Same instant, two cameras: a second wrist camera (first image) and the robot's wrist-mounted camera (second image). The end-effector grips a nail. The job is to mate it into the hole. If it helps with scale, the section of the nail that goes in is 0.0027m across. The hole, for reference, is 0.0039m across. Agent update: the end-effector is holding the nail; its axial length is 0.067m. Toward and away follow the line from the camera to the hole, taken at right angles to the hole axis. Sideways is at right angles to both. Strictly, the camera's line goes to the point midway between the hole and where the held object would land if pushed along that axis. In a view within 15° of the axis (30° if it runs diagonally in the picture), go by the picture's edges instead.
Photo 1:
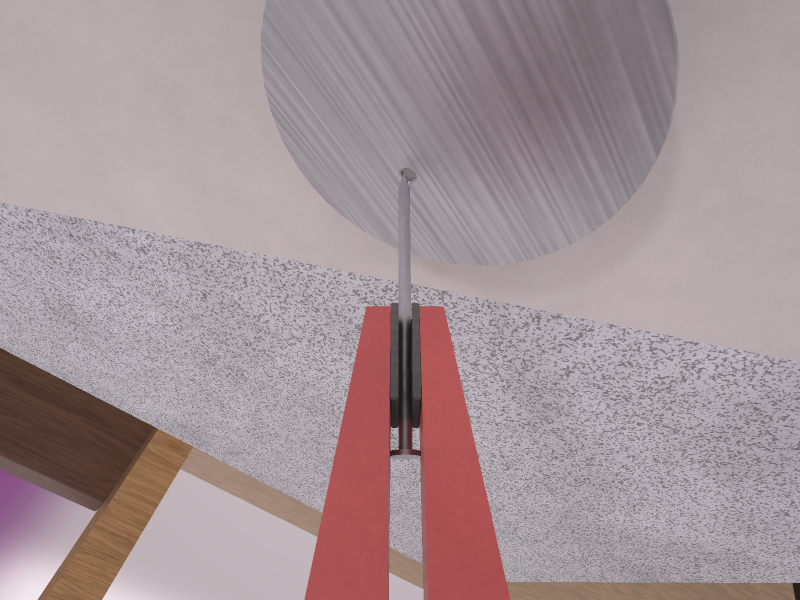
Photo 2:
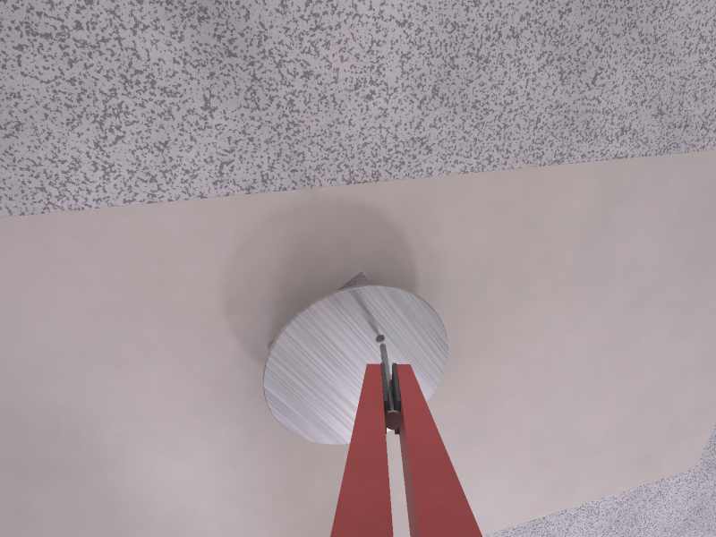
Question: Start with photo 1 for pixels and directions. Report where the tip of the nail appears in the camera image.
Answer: (404, 174)

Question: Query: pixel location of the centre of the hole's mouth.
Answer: (407, 176)

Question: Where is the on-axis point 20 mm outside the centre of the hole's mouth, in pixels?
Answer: (383, 227)

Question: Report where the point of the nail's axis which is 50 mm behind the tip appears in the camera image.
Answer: (405, 369)

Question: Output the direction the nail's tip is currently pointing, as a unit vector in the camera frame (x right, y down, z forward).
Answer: [0.00, -0.90, 0.43]

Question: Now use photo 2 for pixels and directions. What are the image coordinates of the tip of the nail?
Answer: (382, 343)

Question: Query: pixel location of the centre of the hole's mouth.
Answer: (380, 338)

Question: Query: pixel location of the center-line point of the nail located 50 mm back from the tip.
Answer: (389, 394)

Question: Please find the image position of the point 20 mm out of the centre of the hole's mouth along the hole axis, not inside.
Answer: (395, 365)

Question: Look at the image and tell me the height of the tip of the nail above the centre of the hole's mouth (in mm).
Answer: 1.5 mm

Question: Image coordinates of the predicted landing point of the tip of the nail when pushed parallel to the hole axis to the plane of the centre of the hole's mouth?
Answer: (381, 341)

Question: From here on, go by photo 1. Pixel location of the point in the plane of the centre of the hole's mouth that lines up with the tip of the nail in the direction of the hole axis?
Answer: (405, 170)

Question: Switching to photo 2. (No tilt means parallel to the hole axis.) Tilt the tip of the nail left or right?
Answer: Left

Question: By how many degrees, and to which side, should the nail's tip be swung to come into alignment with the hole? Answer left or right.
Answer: 8 degrees, left

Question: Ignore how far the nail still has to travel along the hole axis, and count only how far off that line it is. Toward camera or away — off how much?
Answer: 1.5 mm away from the camera.

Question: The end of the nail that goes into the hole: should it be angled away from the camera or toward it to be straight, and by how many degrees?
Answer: Toward the camera, 21°

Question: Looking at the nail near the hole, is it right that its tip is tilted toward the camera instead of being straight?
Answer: No
